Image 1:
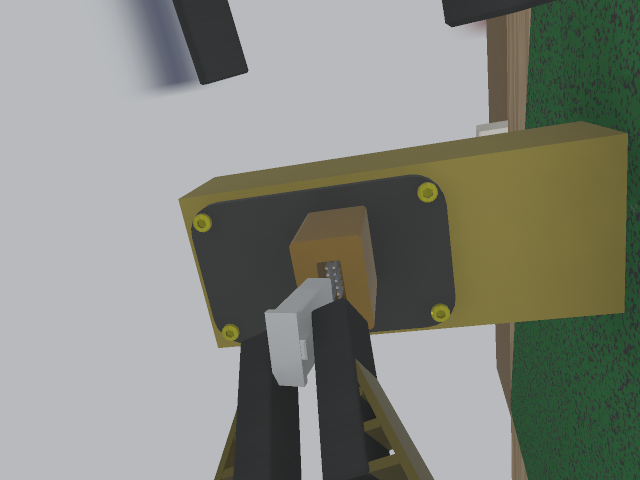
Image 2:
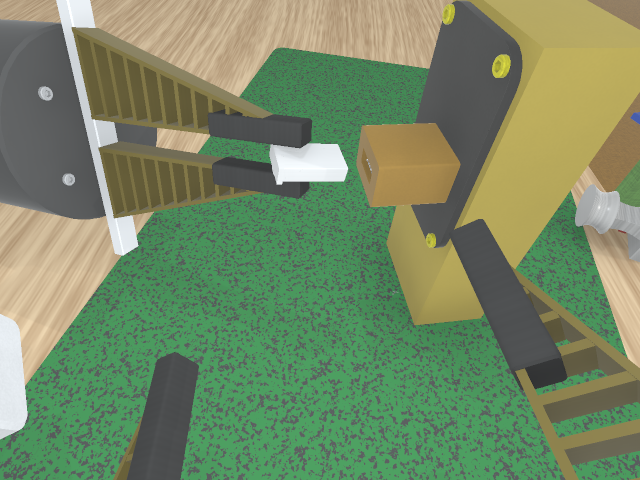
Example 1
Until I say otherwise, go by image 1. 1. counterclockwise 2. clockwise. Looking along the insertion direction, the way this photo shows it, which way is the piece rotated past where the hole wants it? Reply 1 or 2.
2
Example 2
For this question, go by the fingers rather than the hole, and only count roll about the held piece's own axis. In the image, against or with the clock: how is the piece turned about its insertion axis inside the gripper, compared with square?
with the clock
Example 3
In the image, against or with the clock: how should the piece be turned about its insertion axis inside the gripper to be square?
against the clock
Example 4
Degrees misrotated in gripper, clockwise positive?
+23°
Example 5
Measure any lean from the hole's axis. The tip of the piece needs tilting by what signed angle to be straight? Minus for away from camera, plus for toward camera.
+2°
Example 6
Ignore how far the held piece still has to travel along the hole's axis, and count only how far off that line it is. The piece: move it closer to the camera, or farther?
Closer
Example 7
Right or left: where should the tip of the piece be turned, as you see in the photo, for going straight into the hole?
left
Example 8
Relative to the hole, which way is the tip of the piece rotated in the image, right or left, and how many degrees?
Right, 10 degrees
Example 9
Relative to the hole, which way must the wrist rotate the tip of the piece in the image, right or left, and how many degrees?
Left, 10 degrees
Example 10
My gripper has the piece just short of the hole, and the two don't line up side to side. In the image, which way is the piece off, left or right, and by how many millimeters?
Left, 1.4 mm
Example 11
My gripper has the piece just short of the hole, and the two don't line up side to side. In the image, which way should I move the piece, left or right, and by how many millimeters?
Right, 1.4 mm
